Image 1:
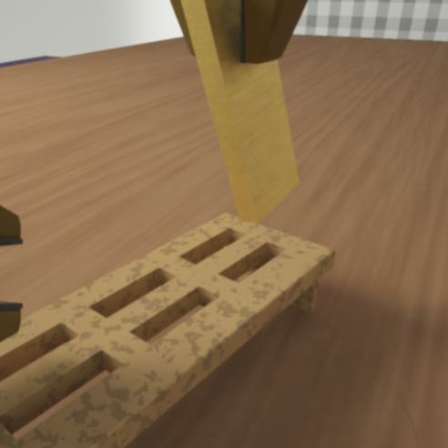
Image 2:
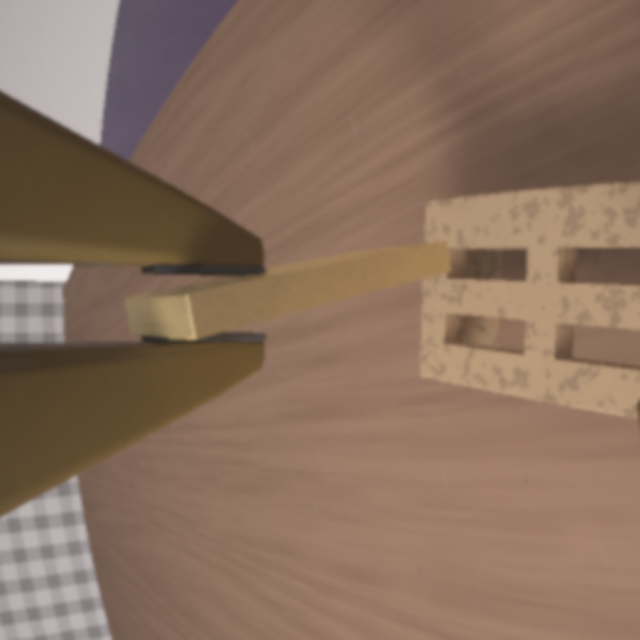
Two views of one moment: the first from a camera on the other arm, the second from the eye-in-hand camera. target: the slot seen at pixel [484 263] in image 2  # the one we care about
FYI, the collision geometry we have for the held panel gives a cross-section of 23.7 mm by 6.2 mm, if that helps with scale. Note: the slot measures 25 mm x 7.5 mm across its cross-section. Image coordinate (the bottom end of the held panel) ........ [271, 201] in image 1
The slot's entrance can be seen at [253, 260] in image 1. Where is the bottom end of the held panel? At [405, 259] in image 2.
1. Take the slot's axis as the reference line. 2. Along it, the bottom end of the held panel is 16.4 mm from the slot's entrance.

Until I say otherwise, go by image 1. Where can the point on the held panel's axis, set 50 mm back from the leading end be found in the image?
[228, 9]
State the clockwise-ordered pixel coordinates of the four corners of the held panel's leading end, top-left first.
[240, 221], [281, 183], [299, 183], [258, 223]
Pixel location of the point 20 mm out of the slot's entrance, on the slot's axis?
[256, 198]
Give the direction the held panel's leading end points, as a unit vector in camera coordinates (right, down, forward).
[0.25, 0.81, 0.53]
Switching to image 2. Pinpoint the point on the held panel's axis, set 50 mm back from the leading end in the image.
[200, 306]
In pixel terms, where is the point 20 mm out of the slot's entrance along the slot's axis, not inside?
[414, 258]
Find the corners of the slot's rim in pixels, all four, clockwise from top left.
[447, 247], [528, 246], [526, 281], [446, 279]
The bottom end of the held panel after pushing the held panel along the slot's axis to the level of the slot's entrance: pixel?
[461, 263]
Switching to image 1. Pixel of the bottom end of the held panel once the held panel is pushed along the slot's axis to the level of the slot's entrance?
[267, 251]
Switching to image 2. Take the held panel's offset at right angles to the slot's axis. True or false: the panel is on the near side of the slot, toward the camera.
False
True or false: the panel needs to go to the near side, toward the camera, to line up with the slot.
True
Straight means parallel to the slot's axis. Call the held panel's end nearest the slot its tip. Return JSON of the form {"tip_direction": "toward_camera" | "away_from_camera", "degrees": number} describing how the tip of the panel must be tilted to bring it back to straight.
{"tip_direction": "toward_camera", "degrees": 11}
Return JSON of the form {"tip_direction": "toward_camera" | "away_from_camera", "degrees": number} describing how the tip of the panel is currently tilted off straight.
{"tip_direction": "away_from_camera", "degrees": 11}
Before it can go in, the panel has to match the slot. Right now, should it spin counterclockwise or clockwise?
clockwise
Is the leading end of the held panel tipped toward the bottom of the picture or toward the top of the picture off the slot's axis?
Up
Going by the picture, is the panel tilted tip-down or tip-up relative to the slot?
tip-up
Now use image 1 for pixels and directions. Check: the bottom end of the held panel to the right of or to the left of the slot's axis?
Right
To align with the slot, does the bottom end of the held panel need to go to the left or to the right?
Left
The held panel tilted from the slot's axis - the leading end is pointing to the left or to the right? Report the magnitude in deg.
Right, 15 degrees
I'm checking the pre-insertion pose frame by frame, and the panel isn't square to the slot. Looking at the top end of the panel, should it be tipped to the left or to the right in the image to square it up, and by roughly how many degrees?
To the right, about 15°
